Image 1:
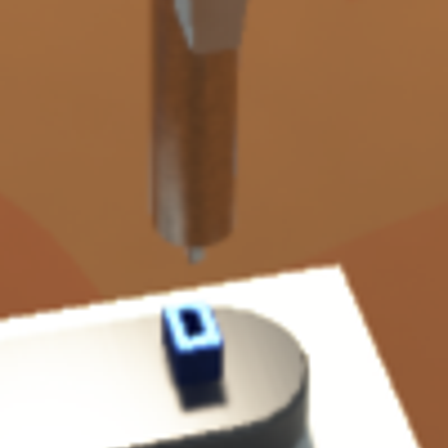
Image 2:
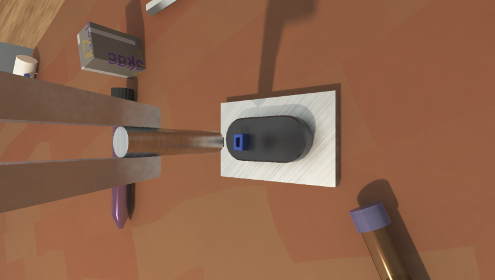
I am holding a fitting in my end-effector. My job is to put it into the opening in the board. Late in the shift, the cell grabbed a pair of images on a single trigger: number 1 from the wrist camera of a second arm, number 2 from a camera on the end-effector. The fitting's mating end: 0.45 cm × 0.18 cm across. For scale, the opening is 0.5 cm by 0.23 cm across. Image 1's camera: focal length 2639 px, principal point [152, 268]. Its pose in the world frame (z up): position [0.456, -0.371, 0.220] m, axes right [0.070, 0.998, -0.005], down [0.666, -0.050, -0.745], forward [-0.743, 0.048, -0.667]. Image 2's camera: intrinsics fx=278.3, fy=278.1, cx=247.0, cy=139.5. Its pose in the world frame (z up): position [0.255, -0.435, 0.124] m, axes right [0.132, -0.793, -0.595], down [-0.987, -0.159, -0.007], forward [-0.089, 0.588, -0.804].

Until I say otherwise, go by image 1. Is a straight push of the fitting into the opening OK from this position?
Yes. It's lined up and straight, so guide it straight in.
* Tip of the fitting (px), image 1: [192, 250]
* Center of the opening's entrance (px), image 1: [192, 322]
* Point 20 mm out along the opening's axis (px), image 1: [193, 185]
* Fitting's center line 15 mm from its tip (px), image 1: [193, 143]
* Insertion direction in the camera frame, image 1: [0.01, 0.74, 0.67]
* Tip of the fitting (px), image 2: [222, 142]
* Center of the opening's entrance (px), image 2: [237, 142]
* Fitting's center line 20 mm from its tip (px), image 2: [189, 142]
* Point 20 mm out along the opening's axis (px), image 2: [208, 142]
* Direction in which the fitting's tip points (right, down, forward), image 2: [0.59, 0.01, 0.80]
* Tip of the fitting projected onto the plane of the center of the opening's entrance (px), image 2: [237, 142]
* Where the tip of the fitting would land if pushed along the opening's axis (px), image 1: [192, 322]
